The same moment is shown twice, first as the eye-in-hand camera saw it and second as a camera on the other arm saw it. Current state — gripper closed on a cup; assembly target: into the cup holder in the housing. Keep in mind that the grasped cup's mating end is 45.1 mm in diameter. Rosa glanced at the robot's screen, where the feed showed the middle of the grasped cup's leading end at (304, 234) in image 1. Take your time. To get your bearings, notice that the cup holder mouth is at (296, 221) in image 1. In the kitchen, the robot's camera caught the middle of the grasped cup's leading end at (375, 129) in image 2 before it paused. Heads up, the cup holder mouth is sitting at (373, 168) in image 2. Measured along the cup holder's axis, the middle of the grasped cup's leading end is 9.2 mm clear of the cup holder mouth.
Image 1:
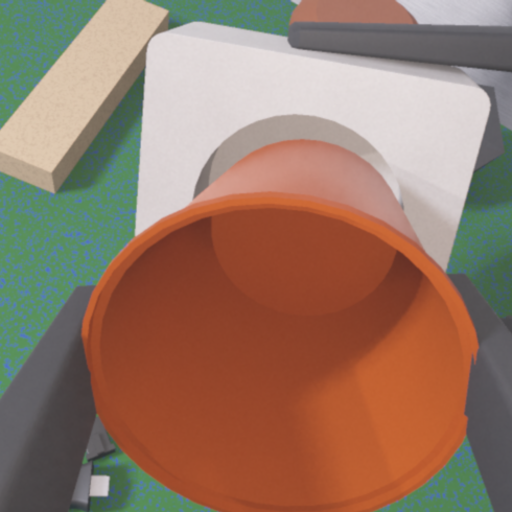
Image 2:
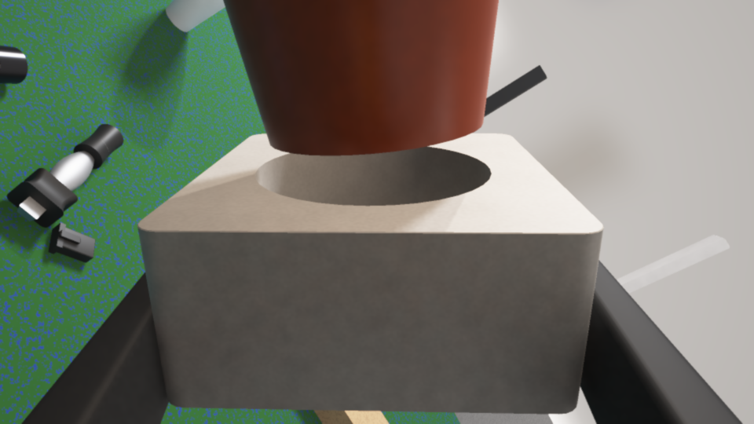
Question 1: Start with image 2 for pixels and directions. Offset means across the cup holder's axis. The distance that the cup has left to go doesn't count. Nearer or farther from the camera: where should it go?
farther
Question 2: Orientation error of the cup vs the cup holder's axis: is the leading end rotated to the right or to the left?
right
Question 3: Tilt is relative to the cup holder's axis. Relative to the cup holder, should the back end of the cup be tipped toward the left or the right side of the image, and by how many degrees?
Toward the right side, 5 degrees
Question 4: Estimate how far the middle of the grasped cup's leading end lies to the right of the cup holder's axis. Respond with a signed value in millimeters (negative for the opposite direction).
1
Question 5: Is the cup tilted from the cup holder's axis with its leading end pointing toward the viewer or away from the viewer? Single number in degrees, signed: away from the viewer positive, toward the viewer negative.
0
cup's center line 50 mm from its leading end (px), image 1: (281, 360)
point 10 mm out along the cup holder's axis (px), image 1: (293, 236)
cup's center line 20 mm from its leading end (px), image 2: (366, 30)
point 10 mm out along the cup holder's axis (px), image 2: (372, 123)
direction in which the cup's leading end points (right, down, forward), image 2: [0.09, 0.94, 0.34]
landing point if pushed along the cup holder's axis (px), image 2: (375, 170)
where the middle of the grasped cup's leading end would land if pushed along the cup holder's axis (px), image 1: (306, 220)
